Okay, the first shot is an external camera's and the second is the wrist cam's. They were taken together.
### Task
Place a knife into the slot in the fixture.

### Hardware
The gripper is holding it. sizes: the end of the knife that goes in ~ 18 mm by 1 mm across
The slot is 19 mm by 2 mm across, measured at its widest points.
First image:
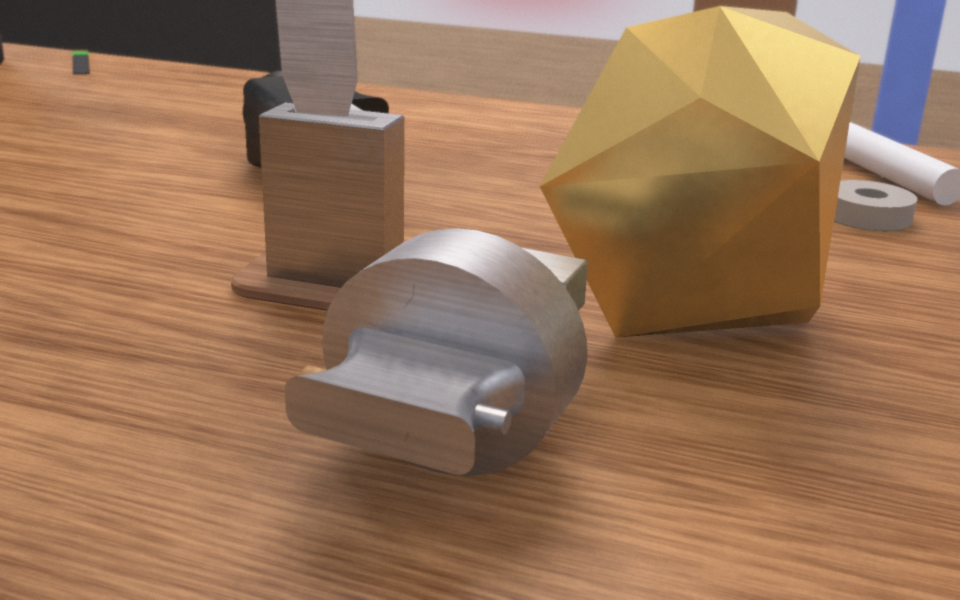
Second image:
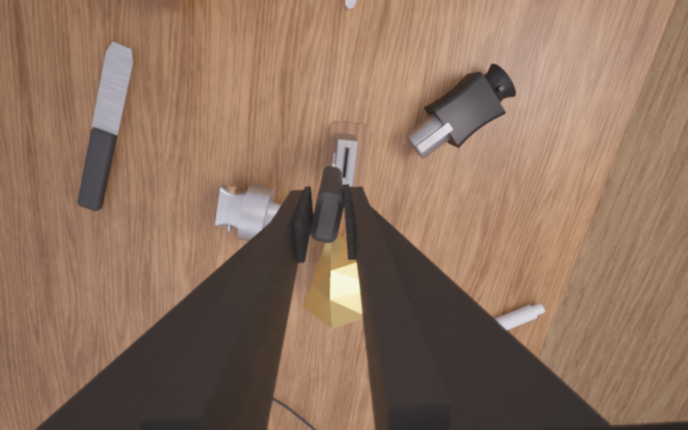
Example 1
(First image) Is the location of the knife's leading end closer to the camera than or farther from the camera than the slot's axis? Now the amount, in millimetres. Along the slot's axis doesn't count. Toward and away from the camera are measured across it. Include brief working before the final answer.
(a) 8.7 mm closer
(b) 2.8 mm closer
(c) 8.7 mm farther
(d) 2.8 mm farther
Tip at [322, 114], slot at [332, 114]
Gap along the axis ≈ 2.3 mm
Pushed straight in, it lands at [322, 124]
Its miss has a component of 9.8 px closer to the camera
Scale that way ≈ 1.13 px/mm
Offset = 9.8 / 1.13 = 8.7 mm
Answer: a

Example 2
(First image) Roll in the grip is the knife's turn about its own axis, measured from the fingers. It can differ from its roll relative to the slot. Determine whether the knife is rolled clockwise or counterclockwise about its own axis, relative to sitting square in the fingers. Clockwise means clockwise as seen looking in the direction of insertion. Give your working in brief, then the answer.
Across its tip, its midline runs from [297, 112] to [347, 116]
Square in the fingers, that would run from [294, 113] to [350, 114]
So it's rolled about 15° clockwise
Answer: Clockwise

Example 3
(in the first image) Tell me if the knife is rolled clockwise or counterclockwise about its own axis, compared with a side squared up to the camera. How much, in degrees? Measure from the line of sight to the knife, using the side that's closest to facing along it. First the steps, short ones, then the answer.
Across its tip, its midline runs from [297, 112] to [347, 116]
Square to the camera, that would run from [293, 115] to [350, 112]
So it's rolled about 31° clockwise
Answer: Clockwise, 31 degrees

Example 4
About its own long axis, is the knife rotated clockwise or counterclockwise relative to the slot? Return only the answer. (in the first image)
Clockwise

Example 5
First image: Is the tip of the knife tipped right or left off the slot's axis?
Right

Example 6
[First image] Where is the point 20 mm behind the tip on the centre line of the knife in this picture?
[315, 19]

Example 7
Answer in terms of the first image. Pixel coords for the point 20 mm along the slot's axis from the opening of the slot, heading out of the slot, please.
[330, 24]

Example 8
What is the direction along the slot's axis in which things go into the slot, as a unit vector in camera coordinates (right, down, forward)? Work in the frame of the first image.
[-0.03, 0.92, 0.40]

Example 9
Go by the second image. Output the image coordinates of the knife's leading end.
[331, 165]

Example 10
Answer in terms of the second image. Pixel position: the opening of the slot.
[345, 163]

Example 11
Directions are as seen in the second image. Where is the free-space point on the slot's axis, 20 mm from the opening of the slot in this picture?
[346, 169]

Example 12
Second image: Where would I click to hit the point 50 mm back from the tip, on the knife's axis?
[330, 178]

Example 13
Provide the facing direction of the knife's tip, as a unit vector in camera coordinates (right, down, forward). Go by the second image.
[-0.02, -0.26, 0.97]

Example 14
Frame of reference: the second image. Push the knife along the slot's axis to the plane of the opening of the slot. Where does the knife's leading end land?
[331, 164]

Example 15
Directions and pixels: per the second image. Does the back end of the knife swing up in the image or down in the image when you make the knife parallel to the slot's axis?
Down

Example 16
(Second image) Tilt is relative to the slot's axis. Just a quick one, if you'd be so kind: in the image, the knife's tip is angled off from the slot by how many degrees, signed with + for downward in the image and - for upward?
+3°
